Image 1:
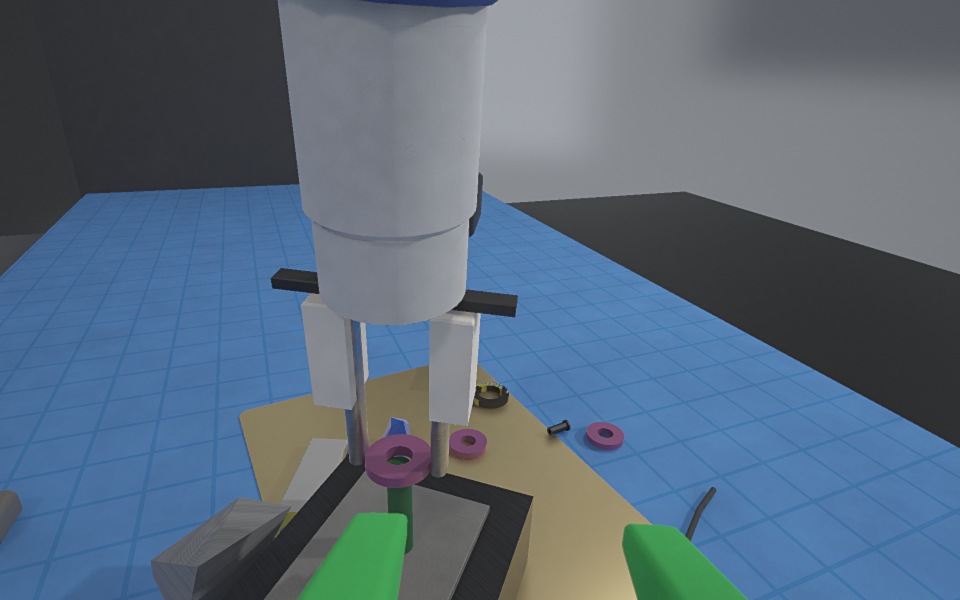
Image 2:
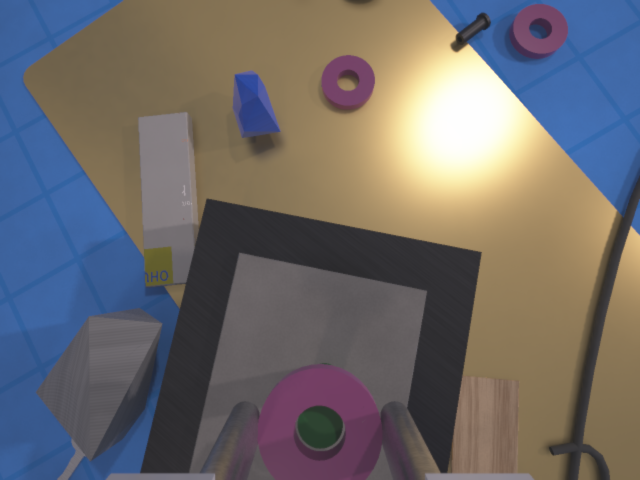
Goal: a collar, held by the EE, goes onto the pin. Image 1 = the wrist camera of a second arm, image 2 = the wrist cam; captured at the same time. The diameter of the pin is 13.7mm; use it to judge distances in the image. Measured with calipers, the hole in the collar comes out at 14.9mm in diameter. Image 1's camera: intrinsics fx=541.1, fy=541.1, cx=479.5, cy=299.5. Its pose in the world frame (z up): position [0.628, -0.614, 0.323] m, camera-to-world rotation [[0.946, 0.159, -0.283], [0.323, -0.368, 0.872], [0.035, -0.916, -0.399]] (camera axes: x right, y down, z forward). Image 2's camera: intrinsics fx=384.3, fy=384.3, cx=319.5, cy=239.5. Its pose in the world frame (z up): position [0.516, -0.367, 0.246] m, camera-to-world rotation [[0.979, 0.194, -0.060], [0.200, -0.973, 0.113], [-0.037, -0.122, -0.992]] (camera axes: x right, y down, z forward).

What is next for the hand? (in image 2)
It's lined up and straight, so push it straight on.
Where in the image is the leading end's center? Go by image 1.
(399, 464)
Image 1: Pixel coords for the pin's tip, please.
(398, 464)
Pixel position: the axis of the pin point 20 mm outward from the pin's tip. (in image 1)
(398, 434)
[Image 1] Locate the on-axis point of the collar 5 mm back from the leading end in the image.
(398, 457)
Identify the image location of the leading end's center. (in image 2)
(320, 424)
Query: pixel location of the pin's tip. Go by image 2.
(320, 424)
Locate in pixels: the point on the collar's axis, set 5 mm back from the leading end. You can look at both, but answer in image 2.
(319, 431)
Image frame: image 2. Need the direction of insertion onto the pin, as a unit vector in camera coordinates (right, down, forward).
[0.04, 0.12, 0.99]
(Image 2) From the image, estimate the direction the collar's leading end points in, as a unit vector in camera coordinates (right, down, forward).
[0.03, 0.12, 0.99]
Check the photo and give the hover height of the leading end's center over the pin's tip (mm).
0.3 mm
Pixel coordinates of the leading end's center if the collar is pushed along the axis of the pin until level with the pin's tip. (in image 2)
(320, 424)
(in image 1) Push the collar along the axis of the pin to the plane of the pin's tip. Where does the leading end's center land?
(399, 464)
